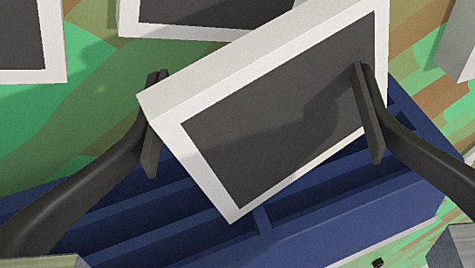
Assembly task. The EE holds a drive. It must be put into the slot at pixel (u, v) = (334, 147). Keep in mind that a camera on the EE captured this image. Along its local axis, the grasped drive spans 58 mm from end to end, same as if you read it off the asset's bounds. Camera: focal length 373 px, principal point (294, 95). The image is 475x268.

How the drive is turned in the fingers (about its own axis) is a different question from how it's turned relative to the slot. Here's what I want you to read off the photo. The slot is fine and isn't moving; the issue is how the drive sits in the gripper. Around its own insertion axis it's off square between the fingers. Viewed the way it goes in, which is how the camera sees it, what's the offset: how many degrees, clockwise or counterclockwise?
27.8 degrees counterclockwise
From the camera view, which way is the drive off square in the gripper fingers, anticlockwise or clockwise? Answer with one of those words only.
anticlockwise
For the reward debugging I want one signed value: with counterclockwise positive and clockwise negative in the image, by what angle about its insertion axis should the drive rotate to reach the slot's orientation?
-9.8°
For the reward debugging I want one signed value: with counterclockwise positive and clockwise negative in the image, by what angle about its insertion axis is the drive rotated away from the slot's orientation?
9.8°
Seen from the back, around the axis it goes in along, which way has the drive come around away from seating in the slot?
Counterclockwise
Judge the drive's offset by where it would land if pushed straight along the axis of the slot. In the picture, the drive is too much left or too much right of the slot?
Too much left
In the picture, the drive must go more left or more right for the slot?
More right
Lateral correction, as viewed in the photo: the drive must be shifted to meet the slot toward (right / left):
Right
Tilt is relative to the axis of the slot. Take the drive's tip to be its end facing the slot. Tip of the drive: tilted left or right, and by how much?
Right by 8.2°
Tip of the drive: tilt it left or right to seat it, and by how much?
Left by 8.2°
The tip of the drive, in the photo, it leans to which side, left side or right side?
right
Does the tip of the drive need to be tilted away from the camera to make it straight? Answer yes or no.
no
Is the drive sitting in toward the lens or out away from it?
in
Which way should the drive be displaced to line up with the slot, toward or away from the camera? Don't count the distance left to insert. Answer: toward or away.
away
